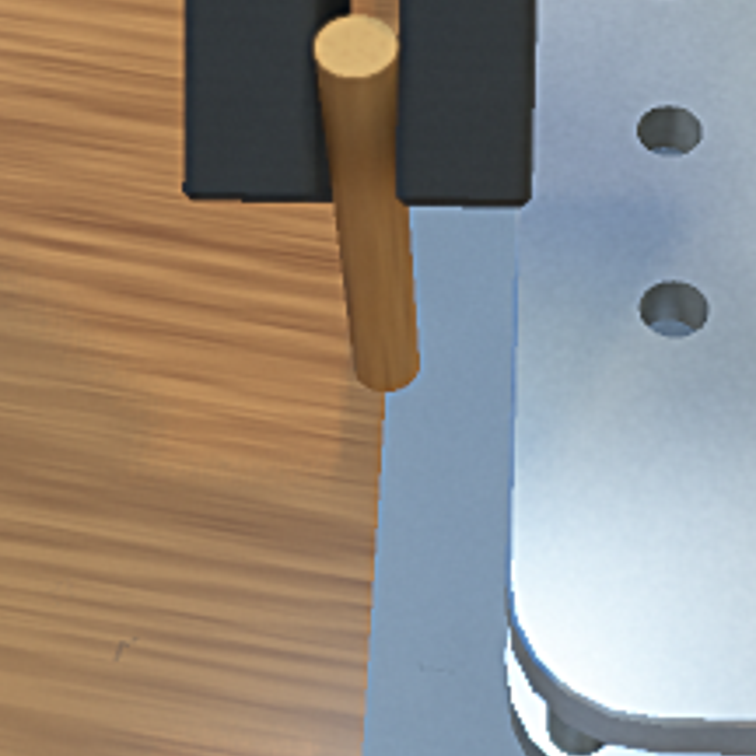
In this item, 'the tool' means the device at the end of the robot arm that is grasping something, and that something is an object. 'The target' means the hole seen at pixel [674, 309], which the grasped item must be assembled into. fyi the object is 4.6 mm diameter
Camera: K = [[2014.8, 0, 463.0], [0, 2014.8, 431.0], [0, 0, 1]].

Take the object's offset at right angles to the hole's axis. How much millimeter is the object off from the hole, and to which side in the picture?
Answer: 21 mm to the left
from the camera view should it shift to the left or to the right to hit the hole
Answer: to the right
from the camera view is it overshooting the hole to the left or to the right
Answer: to the left
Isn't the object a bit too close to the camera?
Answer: Yes
